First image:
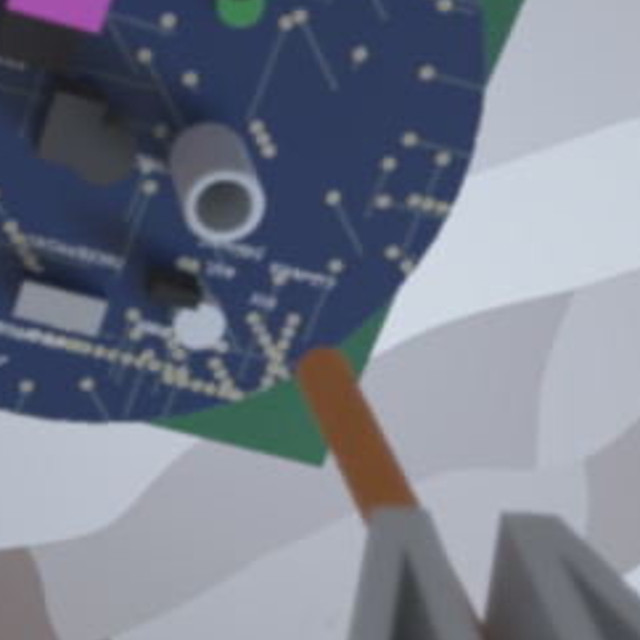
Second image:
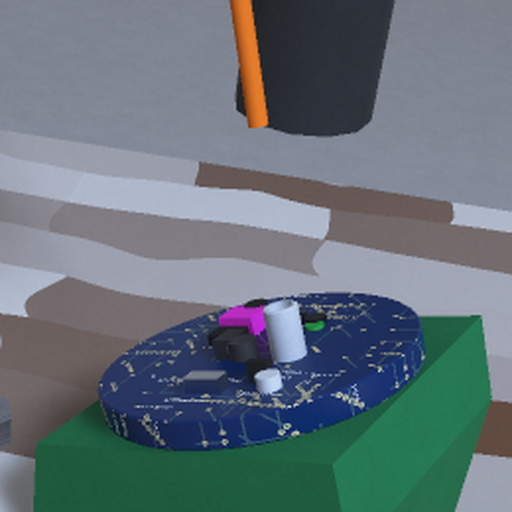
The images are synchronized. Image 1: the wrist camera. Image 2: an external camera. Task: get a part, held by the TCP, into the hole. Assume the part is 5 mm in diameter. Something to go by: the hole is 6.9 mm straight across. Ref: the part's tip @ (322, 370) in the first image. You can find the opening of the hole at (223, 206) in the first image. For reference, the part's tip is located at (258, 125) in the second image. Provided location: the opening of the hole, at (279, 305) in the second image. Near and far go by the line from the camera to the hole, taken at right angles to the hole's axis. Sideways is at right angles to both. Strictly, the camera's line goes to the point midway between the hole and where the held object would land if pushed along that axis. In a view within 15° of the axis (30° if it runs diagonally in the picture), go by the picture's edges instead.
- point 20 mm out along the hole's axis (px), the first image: (250, 284)
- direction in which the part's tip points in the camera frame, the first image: [-0.08, -0.42, 0.91]
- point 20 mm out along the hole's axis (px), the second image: (264, 231)
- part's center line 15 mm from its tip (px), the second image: (249, 62)
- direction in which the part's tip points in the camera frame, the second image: [0.18, 0.89, 0.43]
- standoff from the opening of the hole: 45.4 mm
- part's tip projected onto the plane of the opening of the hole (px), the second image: (292, 299)
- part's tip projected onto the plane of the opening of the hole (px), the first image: (248, 177)
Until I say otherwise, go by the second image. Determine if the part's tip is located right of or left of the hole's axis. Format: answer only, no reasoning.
right
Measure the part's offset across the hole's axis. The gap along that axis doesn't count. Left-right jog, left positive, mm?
3.6 mm
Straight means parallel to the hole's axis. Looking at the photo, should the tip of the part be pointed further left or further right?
It should be pointed further right.
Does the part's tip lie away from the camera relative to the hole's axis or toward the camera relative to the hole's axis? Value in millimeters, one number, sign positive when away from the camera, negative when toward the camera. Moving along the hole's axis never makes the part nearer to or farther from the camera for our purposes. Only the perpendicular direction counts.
2.8
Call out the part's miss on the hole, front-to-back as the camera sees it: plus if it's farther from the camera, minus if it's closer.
+2.8 mm
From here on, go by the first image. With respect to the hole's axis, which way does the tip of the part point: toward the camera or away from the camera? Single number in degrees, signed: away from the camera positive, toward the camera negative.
-1.2
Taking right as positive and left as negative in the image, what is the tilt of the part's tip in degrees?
-2.8°
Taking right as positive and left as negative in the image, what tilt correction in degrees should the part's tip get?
2.8°
